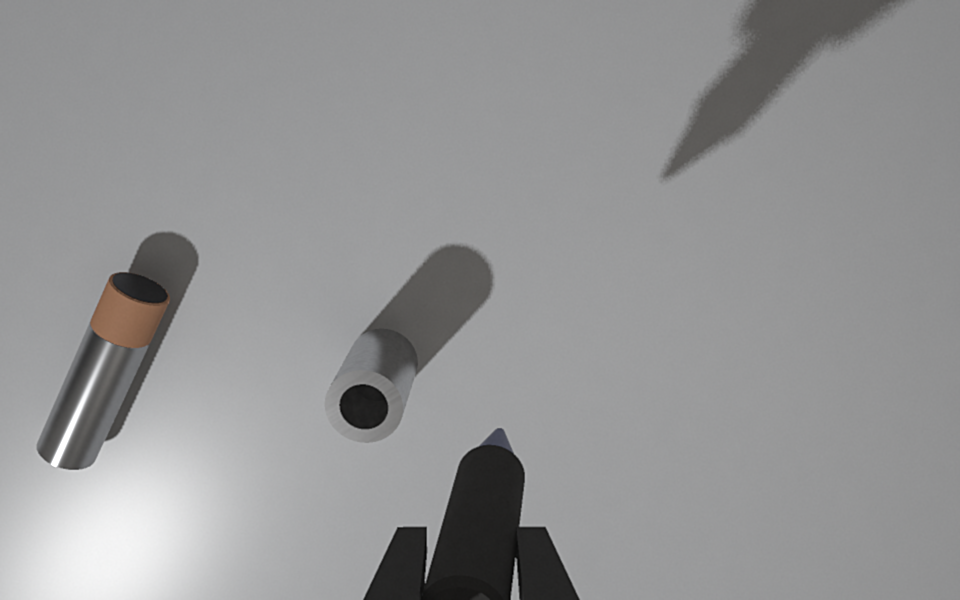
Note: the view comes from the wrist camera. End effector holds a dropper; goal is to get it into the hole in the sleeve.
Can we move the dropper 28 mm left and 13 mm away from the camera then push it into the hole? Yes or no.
No. Swing the dropper's rear end 3.7° right, pivoting on its leading end. Then make that move, and guide it straight in.
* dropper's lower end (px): (499, 432)
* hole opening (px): (363, 407)
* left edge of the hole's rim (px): (339, 401)
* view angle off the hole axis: 26.5°
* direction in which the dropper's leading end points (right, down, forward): [0.11, -0.29, 0.95]
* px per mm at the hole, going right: 4.6
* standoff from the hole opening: 23 mm
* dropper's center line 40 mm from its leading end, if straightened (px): (493, 559)
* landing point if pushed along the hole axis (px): (502, 383)
